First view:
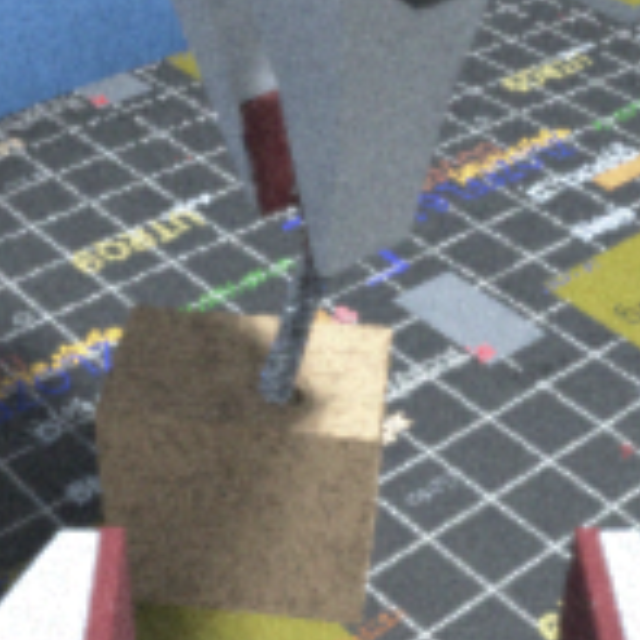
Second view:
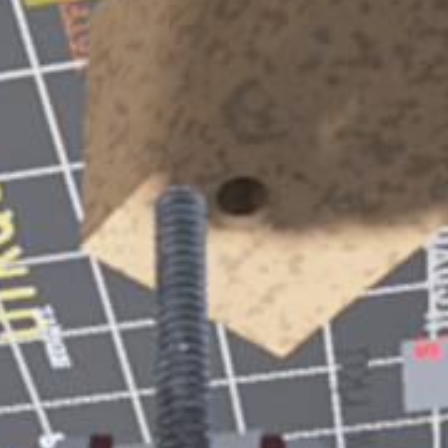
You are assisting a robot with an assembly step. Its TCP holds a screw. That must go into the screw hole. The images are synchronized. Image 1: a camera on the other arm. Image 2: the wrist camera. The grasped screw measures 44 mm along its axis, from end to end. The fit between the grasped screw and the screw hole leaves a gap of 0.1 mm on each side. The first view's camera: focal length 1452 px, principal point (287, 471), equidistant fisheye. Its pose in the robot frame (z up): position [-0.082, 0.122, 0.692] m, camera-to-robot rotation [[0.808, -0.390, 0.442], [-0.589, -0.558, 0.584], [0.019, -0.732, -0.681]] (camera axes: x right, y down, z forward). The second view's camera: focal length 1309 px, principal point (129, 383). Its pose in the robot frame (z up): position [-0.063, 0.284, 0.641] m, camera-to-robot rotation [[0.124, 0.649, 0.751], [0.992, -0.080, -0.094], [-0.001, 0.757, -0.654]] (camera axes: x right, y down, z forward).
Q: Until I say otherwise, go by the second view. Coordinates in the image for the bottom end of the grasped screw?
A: (179, 199)
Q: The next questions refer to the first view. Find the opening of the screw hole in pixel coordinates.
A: (288, 389)
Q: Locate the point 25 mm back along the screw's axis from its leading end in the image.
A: (312, 270)
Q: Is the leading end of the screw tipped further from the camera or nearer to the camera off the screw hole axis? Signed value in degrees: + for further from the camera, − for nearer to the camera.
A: -8
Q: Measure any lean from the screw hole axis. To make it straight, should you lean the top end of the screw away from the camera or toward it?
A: toward
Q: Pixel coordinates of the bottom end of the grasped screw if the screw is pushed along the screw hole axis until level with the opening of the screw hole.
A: (273, 426)
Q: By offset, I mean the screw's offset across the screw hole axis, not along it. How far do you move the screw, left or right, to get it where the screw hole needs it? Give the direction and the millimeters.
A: 2.5 mm right
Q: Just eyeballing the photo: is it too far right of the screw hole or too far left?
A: It's too far left.
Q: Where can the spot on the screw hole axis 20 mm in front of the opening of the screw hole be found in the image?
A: (290, 301)
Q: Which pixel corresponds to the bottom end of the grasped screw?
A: (274, 394)
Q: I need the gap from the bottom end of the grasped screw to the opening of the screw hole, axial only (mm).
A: 7.5 mm
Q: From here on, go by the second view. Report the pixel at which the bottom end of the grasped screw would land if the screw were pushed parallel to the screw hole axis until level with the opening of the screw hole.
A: (177, 156)
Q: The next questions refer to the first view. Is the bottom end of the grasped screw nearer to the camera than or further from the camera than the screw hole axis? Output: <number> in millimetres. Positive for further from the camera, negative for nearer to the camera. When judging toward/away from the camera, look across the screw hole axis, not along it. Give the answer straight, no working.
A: -10.4
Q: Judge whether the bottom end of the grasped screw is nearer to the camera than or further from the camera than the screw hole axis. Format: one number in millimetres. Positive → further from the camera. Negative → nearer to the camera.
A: -10.4
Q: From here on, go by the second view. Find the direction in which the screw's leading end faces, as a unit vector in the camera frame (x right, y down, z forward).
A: [0.00, -0.91, 0.42]
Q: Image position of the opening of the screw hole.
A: (242, 204)
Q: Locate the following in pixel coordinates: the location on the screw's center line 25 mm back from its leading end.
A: (182, 407)
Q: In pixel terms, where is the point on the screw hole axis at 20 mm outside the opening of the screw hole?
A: (252, 328)
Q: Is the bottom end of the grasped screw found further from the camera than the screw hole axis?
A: No
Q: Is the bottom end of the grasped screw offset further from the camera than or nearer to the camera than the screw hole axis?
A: Nearer
